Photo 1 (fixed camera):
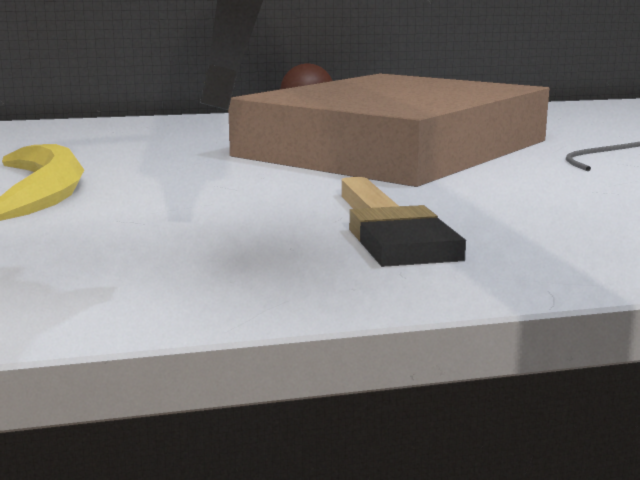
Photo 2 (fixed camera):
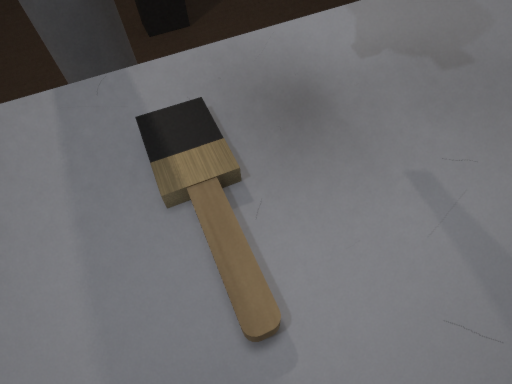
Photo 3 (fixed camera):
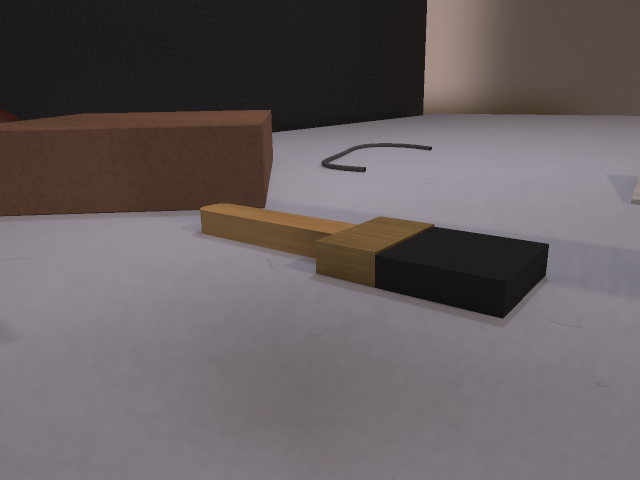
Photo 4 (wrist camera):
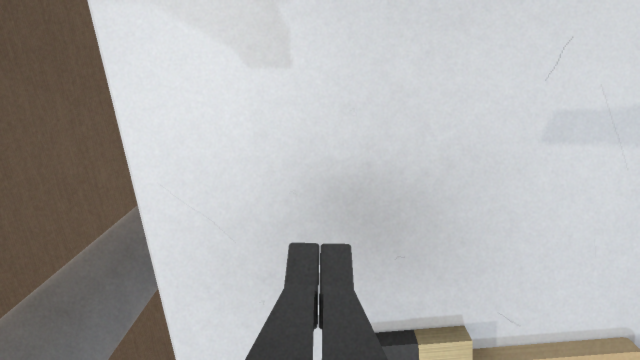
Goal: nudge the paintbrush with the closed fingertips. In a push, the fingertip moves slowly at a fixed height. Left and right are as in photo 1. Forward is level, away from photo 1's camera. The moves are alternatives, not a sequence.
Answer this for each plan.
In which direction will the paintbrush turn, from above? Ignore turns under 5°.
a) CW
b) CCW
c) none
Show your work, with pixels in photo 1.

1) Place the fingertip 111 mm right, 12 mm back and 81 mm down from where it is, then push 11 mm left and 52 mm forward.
Center of mass: (389, 220)
Path: (440, 271) to (409, 241)
Looking along the push, its line passes 1 mm left of the center of mass.
That leaves almost no lever to turn it.
Answer: c

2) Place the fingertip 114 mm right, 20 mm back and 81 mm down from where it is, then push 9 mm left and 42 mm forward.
Center of mass: (389, 220)
Path: (447, 275) to (419, 248)
The line of the push goes through the center of mass.
That leaves almost no lever to turn it.
Answer: c
